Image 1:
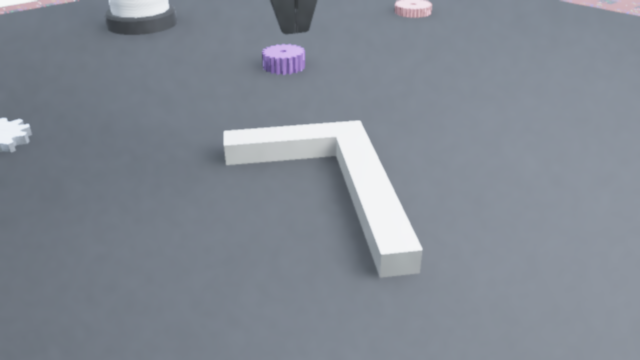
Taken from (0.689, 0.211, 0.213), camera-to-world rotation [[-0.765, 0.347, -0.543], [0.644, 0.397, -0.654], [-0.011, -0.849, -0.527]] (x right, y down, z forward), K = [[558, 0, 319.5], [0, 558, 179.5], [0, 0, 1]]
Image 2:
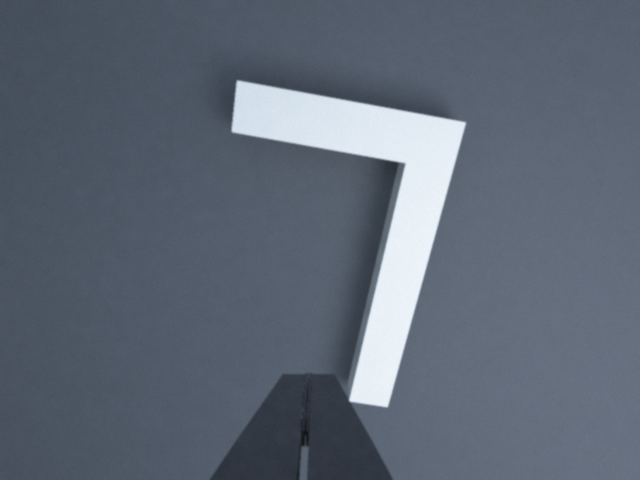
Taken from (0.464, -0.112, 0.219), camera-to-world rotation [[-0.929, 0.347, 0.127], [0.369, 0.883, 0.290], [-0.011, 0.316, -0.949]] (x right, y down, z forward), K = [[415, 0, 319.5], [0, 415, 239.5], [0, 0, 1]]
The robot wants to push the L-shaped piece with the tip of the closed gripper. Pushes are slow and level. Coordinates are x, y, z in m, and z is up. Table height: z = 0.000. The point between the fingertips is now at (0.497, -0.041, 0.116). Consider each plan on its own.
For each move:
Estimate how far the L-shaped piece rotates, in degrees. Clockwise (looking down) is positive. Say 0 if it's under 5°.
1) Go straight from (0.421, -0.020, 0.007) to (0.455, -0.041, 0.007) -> 0
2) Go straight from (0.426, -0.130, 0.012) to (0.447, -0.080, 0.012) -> 0
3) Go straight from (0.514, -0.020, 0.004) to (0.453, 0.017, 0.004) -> -25
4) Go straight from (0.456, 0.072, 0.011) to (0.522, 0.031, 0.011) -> 21
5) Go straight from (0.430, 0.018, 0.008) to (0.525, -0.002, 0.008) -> 35
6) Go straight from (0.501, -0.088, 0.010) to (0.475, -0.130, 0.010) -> 15
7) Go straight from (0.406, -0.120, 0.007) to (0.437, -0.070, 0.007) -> 0
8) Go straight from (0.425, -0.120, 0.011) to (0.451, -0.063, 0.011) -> 0
